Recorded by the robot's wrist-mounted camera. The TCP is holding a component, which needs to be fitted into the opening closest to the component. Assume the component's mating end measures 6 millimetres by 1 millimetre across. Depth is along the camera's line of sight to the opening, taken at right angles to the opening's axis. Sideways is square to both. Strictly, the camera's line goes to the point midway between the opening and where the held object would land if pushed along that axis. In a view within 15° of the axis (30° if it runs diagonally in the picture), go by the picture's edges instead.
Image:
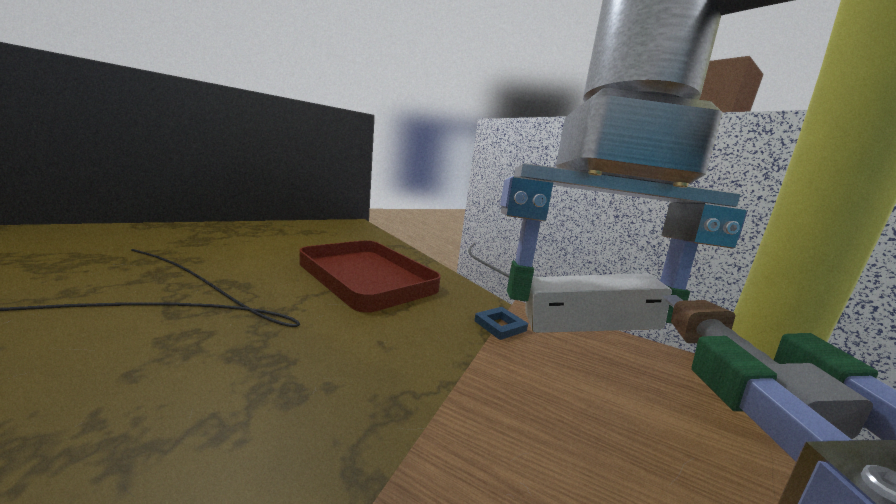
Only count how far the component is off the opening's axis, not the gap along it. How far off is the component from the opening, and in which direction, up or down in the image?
5.4 mm up
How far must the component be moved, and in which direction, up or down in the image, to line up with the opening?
5.4 mm down
